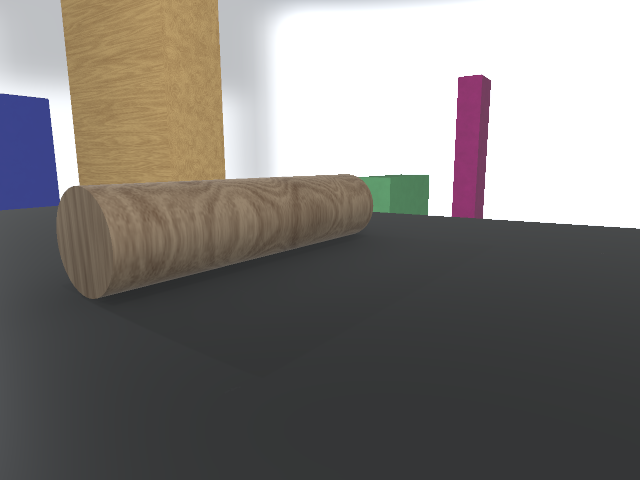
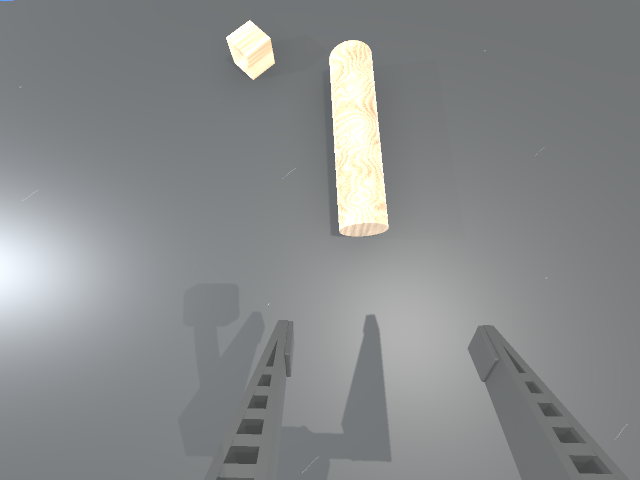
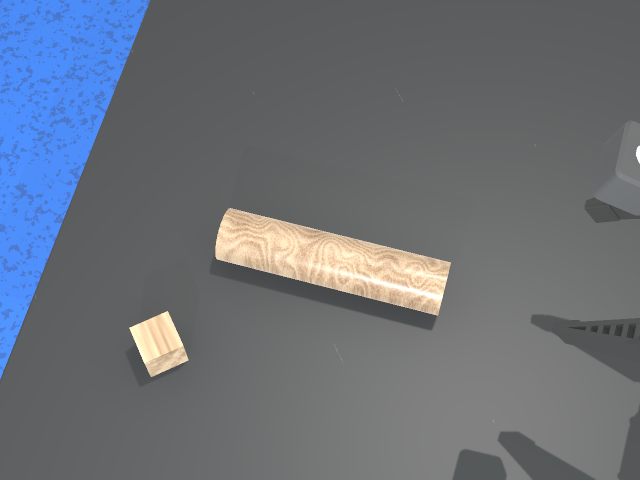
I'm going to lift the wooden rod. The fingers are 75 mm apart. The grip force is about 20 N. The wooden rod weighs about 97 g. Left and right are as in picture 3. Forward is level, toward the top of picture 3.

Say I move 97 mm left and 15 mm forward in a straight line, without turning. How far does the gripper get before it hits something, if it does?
All the way
